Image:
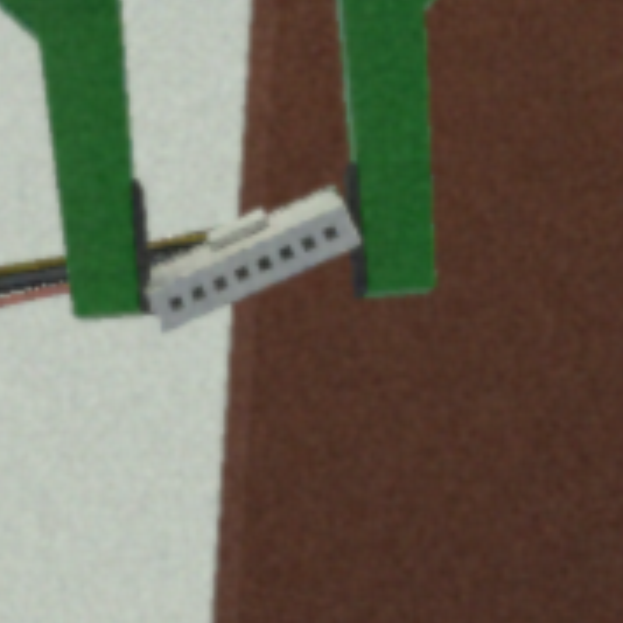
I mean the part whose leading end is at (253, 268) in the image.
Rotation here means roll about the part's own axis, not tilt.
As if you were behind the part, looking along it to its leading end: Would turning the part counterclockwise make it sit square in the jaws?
yes
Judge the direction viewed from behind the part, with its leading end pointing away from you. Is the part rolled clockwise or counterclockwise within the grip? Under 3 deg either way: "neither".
clockwise
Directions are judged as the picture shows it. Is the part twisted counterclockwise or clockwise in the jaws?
counterclockwise
